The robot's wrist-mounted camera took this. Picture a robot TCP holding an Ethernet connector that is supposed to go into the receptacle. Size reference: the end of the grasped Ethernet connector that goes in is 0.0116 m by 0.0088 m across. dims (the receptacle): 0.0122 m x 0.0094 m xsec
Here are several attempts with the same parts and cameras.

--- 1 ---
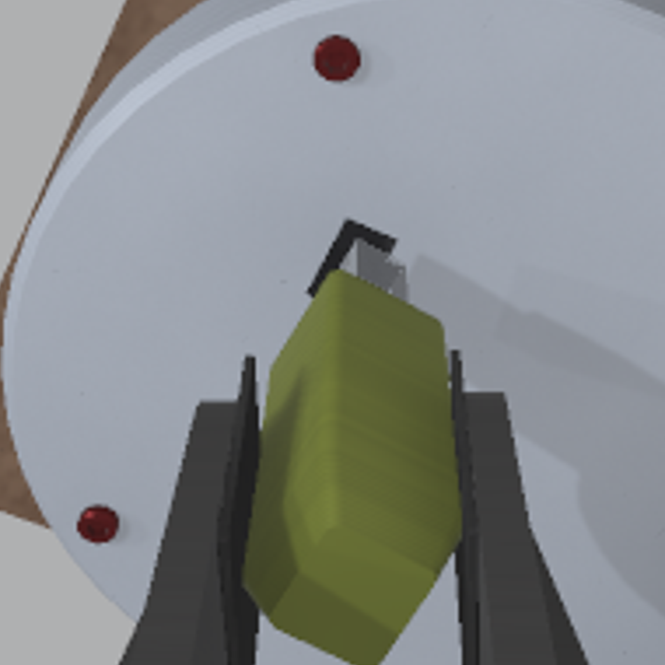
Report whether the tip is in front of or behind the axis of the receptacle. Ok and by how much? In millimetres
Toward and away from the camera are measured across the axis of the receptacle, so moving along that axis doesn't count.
in front, 1.8 mm

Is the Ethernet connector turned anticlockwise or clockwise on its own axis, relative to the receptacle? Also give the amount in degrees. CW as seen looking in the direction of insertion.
clockwise, 4°
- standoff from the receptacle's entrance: 7.8 mm

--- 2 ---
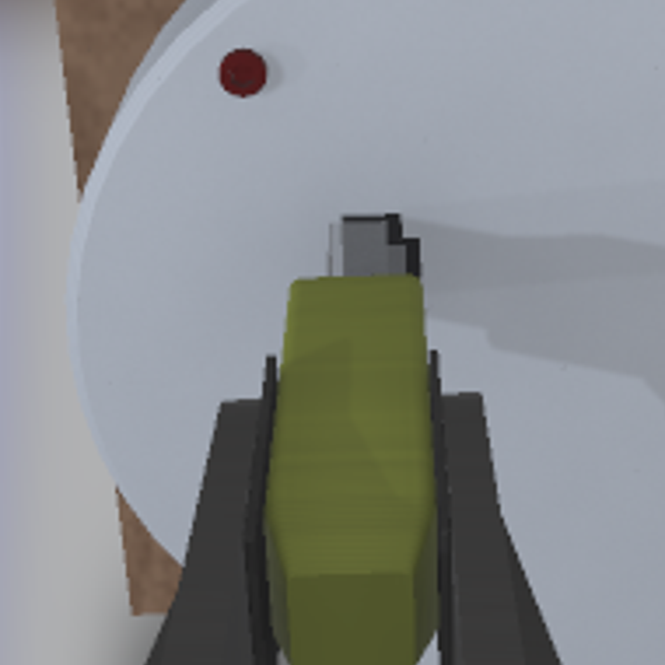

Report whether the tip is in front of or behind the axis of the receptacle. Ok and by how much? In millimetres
in front, 0.3 mm

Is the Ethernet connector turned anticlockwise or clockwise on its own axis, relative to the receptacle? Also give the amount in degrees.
0°
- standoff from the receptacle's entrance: 1.5 mm

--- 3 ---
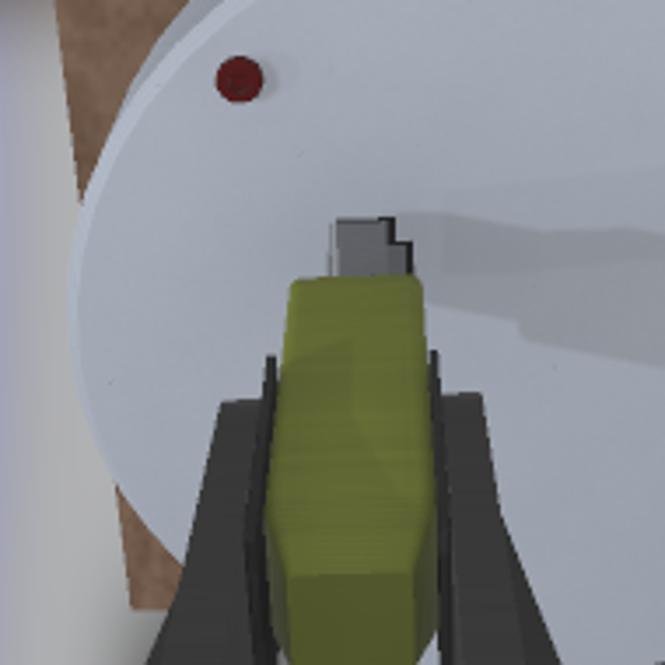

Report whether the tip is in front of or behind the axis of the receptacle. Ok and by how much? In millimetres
in front, 2.4 mm

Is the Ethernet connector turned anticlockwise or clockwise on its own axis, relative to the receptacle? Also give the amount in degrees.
0°
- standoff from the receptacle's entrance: 4.5 mm

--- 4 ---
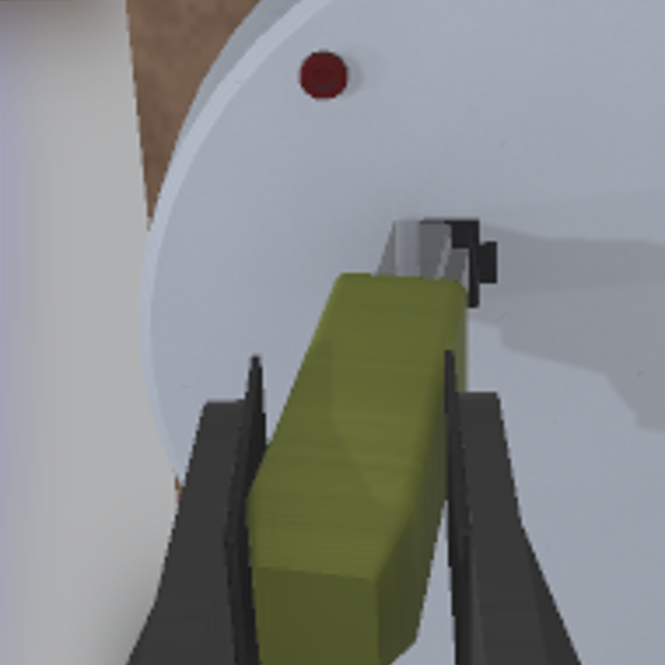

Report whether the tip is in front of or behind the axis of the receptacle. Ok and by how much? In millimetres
in front, 0.8 mm

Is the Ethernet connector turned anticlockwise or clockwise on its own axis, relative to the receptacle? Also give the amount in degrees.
0°
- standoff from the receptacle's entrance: 0.8 mm

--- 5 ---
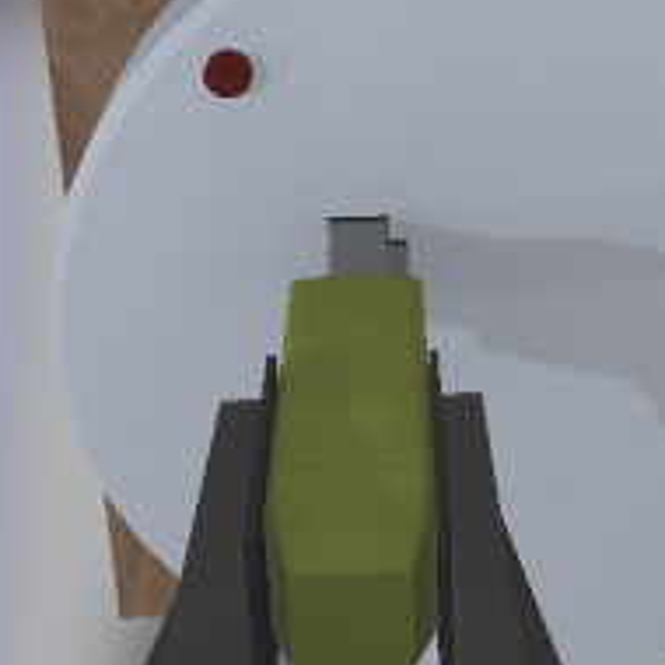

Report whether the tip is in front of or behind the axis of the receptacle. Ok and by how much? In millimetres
0.0 mm

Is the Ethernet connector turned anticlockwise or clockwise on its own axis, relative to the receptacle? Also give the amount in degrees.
0°
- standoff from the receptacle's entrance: 0.5 mm

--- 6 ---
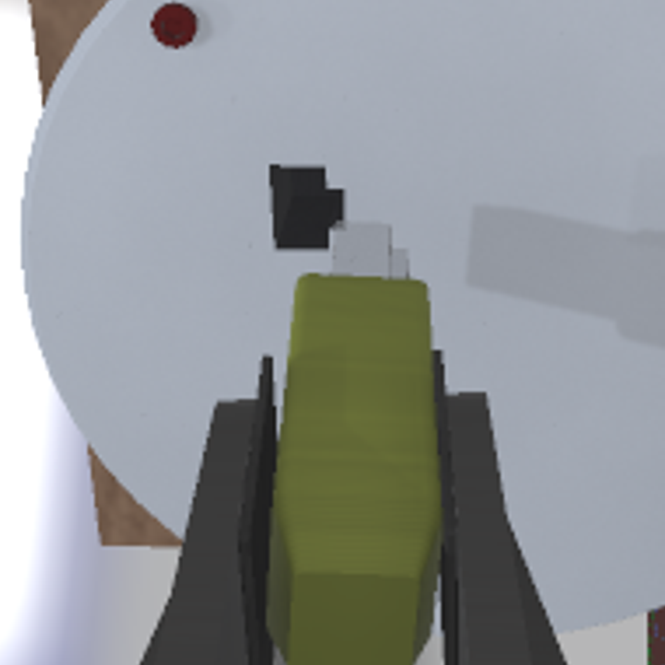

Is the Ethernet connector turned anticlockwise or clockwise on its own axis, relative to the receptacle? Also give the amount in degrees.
clockwise, 6°
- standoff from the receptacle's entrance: 11.4 mm

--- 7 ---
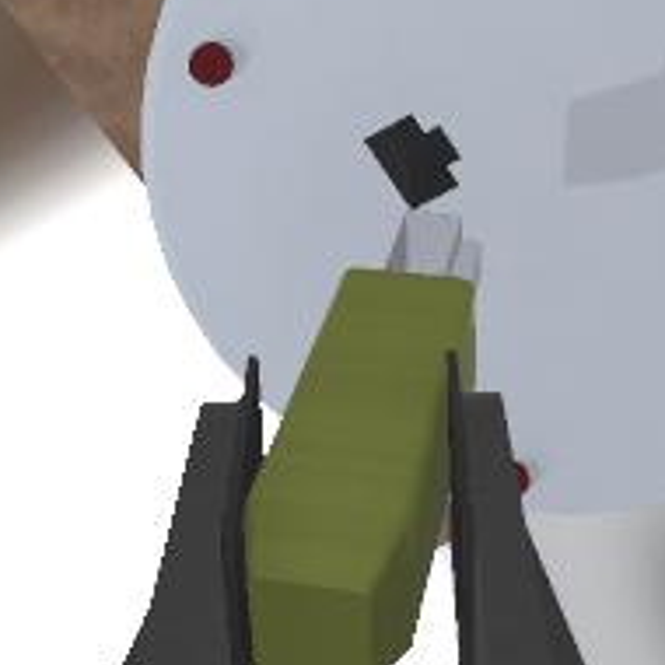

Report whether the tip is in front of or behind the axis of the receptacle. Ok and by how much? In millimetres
behind, 3.9 mm

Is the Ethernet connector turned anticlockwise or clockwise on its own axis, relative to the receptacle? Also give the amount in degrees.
clockwise, 30°
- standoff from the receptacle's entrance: 16.2 mm

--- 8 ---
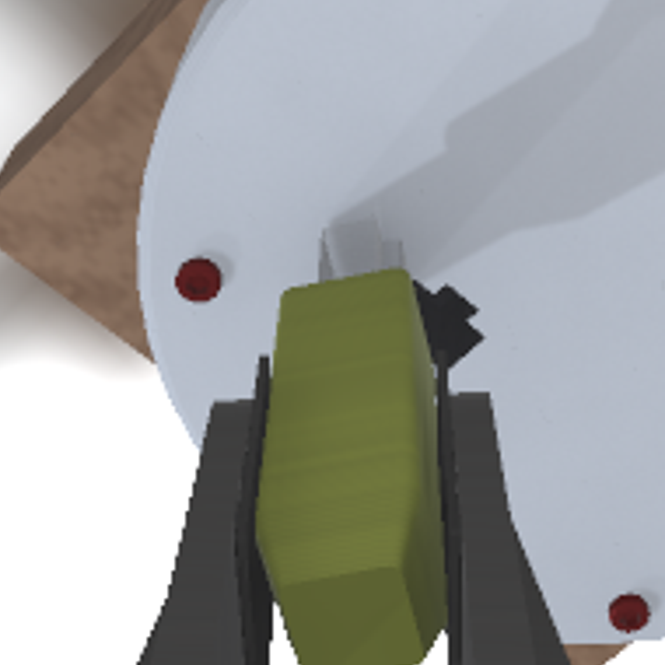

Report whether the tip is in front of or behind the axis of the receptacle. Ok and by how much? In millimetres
in front, 9.4 mm

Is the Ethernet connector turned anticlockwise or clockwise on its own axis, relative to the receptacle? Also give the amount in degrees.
clockwise, 34°
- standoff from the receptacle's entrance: 0.5 mm
